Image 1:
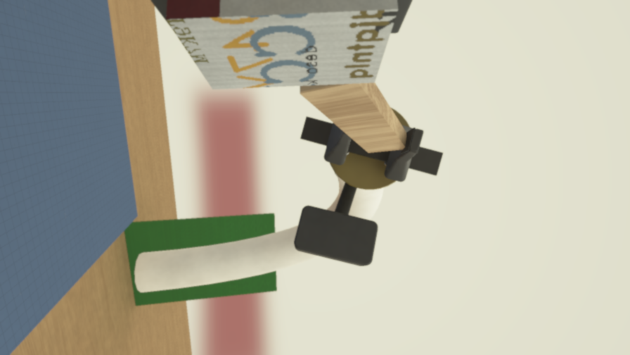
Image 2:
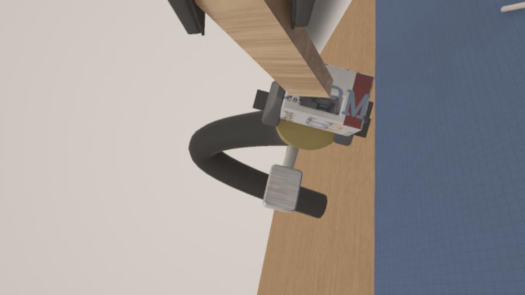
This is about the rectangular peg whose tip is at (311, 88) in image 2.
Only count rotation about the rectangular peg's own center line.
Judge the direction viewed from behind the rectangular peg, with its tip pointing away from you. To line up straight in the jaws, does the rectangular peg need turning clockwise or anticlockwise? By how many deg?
Anticlockwise, 16°
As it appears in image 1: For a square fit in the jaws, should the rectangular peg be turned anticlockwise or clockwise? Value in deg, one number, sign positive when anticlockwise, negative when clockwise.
-16
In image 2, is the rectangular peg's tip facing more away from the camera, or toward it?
Away
